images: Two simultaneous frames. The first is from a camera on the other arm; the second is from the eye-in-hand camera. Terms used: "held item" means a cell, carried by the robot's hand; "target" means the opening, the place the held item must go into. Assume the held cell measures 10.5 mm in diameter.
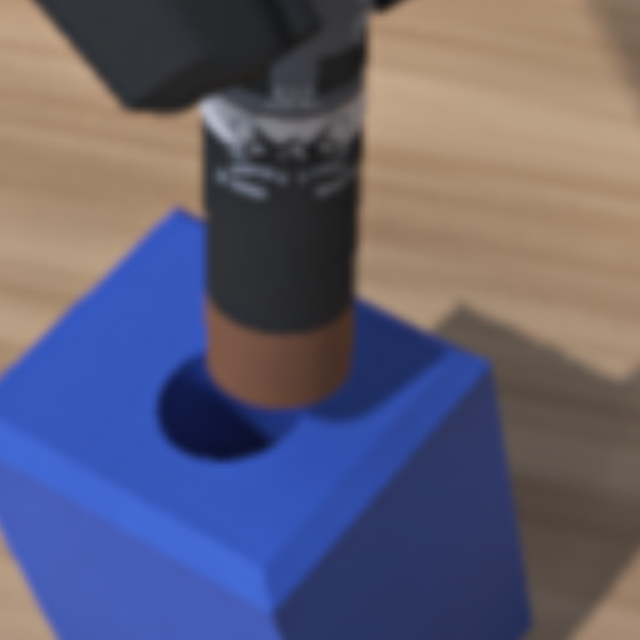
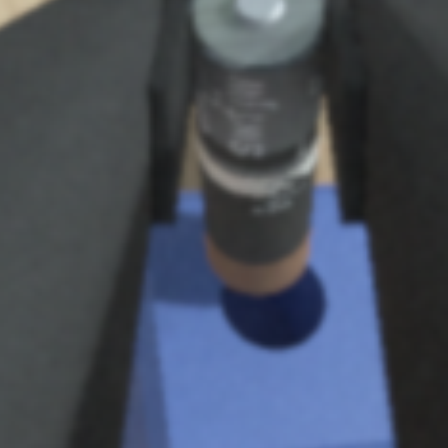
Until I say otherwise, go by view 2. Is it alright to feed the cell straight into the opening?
No. Tilt the cell's back end 12° right and 4° toward the bottom of the picture, pivoting on its leading end. Move the cell 2.7 mm right and 3.8 mm toward the bottom of the picture. Then slide it straight in.
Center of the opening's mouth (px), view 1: (231, 401)
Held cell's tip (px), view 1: (279, 360)
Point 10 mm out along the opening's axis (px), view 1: (203, 314)
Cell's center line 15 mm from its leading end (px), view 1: (282, 203)
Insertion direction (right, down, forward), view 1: [0.02, 0.56, 0.83]
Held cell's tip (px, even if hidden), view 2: (258, 248)
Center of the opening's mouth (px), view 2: (273, 299)
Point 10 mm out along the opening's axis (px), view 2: (295, 269)
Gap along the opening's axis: 5.2 mm
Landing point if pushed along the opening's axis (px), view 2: (248, 264)
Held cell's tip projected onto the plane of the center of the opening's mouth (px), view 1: (292, 404)
